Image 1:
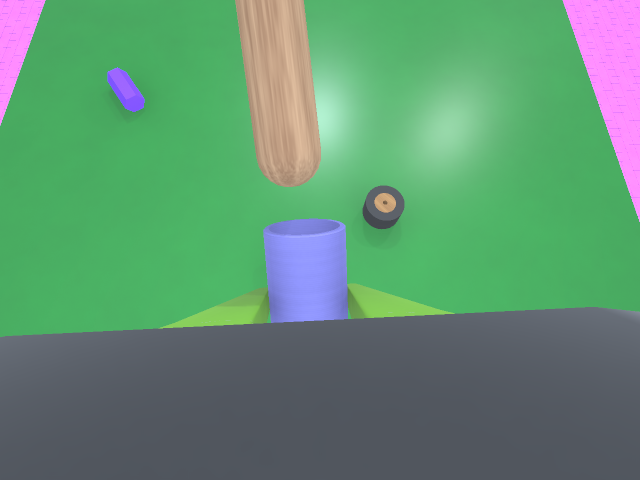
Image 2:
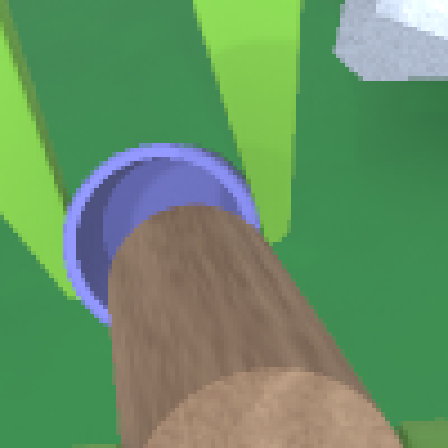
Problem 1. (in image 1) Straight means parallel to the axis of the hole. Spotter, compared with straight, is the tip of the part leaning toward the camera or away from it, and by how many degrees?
Toward the camera, 8.1°
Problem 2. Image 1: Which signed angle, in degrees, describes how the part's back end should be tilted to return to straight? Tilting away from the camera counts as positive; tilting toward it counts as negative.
-8.1°
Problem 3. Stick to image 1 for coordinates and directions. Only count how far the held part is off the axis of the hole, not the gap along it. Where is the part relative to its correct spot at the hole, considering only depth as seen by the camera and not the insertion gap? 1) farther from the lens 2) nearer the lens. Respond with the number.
1
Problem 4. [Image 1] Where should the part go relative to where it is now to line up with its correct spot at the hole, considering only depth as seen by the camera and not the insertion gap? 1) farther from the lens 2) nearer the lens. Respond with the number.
2
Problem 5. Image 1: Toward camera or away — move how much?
3.8 mm toward the camera.
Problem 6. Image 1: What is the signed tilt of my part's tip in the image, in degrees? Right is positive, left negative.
3.7°
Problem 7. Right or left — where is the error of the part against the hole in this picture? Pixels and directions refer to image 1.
Left
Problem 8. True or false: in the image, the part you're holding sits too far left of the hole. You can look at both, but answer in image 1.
True
